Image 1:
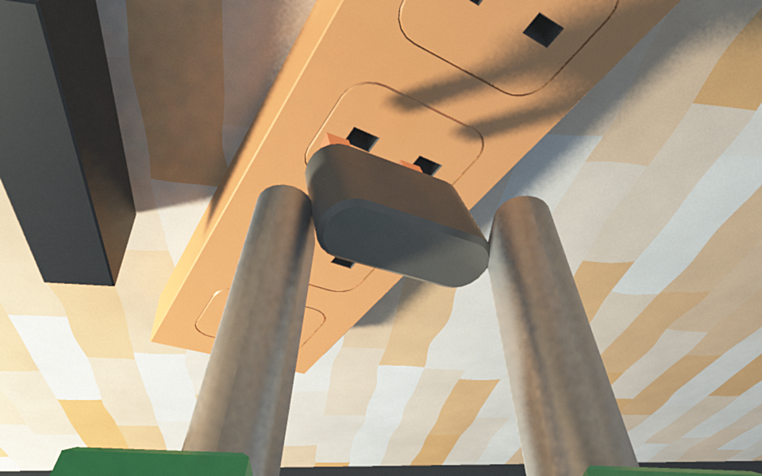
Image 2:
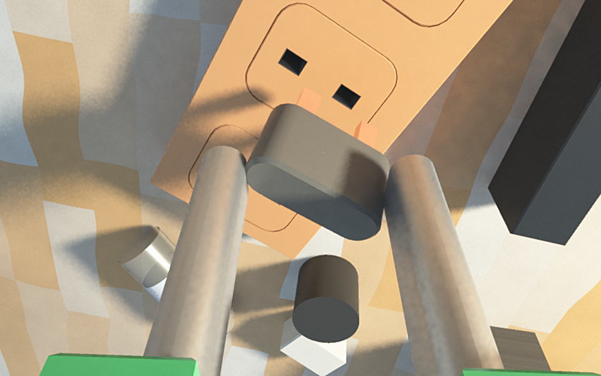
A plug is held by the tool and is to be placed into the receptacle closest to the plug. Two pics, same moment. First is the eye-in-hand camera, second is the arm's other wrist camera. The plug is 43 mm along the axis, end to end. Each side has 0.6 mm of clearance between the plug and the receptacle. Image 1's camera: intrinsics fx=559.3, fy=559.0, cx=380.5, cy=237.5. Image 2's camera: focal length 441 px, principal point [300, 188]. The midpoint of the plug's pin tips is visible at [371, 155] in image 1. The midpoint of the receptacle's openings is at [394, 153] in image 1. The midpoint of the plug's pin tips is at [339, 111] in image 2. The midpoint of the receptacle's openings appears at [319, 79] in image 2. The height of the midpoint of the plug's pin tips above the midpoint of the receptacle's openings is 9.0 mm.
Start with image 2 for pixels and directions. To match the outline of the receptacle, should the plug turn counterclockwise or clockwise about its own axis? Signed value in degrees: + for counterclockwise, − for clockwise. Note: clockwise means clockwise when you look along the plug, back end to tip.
-3

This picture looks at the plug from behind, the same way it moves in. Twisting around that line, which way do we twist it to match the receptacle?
Clockwise.

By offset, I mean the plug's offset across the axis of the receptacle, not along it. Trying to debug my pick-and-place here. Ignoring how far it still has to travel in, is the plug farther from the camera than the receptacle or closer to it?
Farther

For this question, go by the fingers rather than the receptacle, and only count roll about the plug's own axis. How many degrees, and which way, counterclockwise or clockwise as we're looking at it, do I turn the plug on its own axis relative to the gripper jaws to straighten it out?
24 degrees counterclockwise

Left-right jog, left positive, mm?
8 mm

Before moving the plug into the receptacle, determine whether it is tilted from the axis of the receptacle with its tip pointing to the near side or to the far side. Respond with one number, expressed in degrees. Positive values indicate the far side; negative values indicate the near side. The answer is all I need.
-14

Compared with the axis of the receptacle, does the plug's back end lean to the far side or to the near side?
far side

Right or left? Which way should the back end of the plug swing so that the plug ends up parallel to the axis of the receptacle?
right
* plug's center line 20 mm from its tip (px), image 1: [387, 193]
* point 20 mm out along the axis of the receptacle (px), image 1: [400, 203]
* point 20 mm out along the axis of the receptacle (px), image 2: [316, 101]
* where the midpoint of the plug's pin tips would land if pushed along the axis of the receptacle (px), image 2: [339, 101]
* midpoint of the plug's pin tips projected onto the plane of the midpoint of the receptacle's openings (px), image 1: [369, 134]

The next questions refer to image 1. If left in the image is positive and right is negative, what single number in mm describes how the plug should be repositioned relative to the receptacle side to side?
-7 mm

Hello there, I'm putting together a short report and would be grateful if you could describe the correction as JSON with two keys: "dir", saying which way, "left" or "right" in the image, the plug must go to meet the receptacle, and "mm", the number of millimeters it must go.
{"dir": "right", "mm": 7}

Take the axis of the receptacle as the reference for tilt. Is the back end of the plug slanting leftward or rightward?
It slants rightward.
